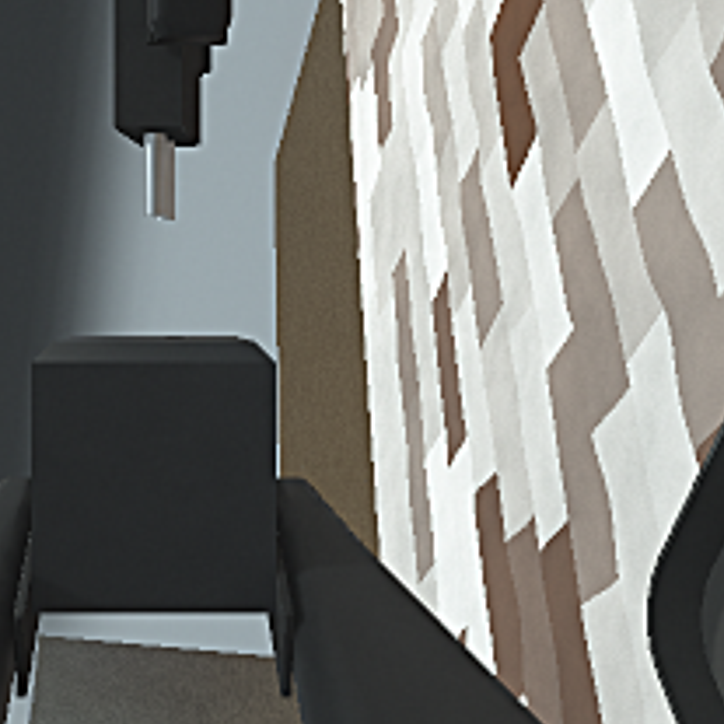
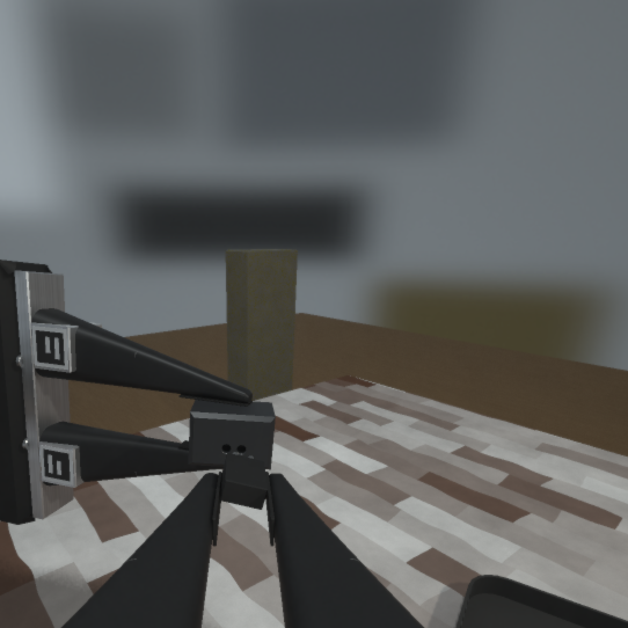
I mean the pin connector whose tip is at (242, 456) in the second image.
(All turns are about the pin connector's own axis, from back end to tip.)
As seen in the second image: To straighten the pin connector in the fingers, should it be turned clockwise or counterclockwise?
Counterclockwise
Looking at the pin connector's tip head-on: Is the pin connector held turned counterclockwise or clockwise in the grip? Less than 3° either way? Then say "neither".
Counterclockwise
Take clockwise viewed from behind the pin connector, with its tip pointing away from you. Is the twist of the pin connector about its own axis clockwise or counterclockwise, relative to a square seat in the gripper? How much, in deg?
14° clockwise
